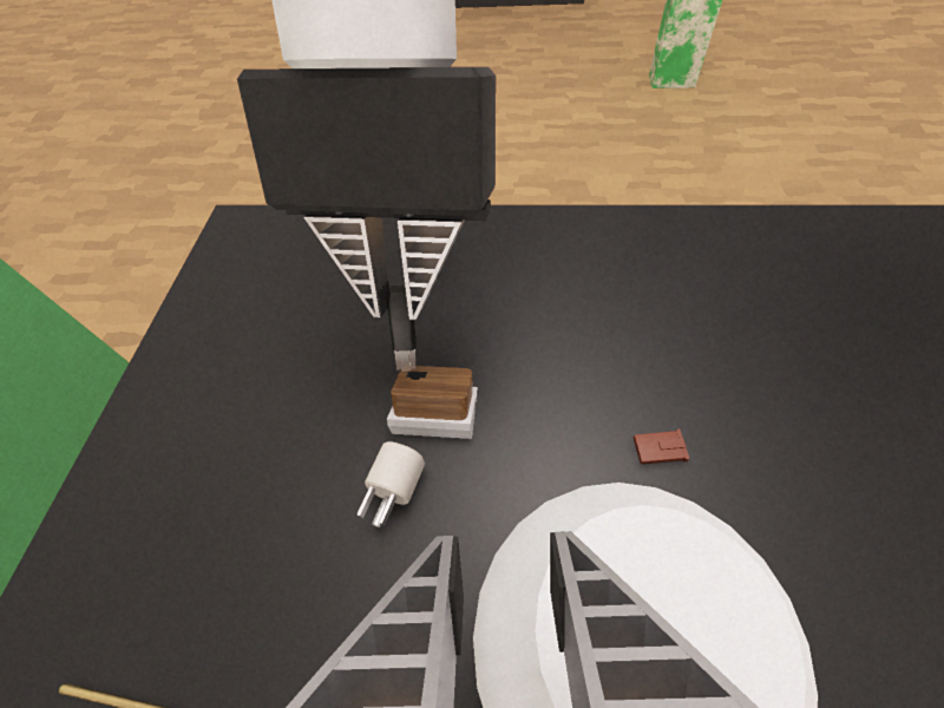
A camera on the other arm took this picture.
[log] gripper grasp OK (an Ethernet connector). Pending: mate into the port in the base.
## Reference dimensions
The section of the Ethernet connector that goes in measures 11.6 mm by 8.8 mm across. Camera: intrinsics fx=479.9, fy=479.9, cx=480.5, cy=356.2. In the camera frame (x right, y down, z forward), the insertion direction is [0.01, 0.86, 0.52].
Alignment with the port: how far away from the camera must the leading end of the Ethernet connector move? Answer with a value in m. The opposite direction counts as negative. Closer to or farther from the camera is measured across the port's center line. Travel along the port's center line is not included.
-0.0031
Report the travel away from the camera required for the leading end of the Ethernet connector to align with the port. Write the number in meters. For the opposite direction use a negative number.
-0.0031
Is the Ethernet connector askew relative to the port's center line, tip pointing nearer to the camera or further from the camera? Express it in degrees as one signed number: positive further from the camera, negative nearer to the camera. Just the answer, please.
2
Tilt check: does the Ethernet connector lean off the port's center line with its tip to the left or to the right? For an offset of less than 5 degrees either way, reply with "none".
none
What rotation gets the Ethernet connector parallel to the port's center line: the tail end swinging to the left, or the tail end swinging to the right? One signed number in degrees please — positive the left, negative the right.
0
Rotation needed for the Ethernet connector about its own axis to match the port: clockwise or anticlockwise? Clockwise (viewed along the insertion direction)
clockwise
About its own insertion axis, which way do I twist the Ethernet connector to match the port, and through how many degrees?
Clockwise, through 10 degrees.
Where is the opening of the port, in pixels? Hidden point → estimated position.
(416, 374)
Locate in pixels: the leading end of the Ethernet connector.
(406, 366)
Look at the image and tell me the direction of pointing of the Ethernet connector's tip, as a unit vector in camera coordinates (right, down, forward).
[0.00, 0.84, 0.54]
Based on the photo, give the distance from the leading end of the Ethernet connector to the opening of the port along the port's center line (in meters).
0.0045 m
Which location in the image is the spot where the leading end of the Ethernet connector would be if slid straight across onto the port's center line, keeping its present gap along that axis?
(416, 368)
